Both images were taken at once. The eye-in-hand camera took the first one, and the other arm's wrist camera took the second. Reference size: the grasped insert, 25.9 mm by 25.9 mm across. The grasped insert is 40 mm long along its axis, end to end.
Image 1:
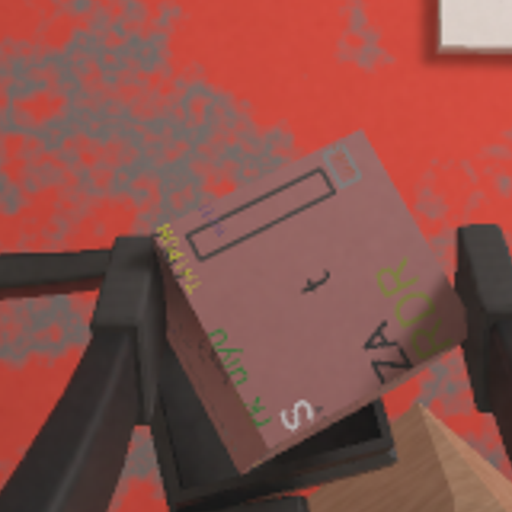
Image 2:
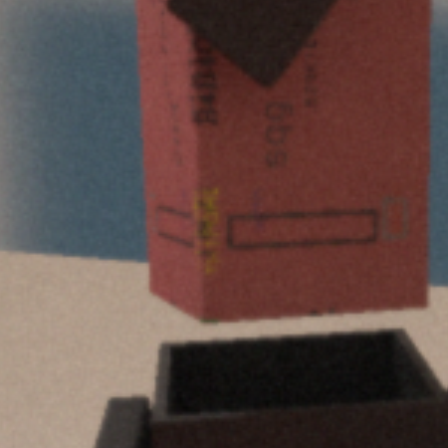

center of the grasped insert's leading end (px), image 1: (278, 344)
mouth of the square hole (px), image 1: (258, 364)
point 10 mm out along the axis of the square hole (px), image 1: (258, 351)
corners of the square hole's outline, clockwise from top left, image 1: (135, 291), (330, 244), (382, 437), (180, 490)
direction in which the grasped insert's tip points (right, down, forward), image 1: [-0.16, 0.26, 0.95]
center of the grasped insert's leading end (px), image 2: (281, 299)
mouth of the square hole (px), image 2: (292, 369)
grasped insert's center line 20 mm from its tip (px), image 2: (278, 126)
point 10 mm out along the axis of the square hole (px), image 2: (288, 286)
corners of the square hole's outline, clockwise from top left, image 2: (170, 345), (394, 331), (437, 398), (165, 416)
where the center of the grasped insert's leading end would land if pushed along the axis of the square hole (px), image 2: (284, 362)
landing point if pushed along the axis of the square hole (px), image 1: (277, 354)
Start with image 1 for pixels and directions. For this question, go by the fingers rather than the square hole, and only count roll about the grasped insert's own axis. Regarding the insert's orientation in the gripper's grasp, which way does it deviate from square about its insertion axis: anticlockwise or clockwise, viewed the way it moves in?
Anticlockwise
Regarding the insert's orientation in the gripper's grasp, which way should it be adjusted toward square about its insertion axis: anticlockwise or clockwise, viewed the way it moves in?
Clockwise
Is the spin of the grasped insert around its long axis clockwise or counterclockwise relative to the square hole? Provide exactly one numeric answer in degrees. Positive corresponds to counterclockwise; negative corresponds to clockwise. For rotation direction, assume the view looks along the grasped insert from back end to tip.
+15
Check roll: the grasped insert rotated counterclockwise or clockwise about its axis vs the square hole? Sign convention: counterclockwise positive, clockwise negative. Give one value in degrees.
+15
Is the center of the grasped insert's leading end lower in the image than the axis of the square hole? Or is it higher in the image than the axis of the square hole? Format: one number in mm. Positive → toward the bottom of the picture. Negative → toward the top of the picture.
-1
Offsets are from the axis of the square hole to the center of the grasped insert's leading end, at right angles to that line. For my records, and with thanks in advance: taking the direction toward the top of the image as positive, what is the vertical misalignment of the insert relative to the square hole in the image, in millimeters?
+1 mm
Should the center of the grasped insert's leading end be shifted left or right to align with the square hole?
left
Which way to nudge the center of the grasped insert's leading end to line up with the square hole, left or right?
left
